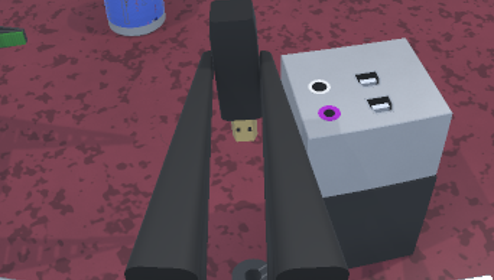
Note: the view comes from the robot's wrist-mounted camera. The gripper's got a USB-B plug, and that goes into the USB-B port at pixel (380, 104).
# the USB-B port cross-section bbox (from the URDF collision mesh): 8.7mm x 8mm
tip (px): (245, 133)
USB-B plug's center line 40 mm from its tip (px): (234, 35)
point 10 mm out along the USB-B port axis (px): (383, 84)
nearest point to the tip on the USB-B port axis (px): (383, 83)
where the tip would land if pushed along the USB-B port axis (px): (246, 154)

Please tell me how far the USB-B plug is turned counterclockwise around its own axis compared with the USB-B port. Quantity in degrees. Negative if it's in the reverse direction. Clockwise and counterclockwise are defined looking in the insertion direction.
-7

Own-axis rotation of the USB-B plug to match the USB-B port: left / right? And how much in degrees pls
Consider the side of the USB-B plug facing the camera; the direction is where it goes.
right, 7 deg

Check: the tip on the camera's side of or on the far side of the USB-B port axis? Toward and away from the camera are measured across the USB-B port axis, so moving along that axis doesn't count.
camera's side

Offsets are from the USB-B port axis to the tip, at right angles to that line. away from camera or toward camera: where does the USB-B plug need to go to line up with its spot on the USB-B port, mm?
away from camera, 28.5 mm

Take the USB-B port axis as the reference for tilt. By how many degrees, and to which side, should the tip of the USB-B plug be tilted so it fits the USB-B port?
2° to the left

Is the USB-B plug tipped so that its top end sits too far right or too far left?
left
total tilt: 2 deg
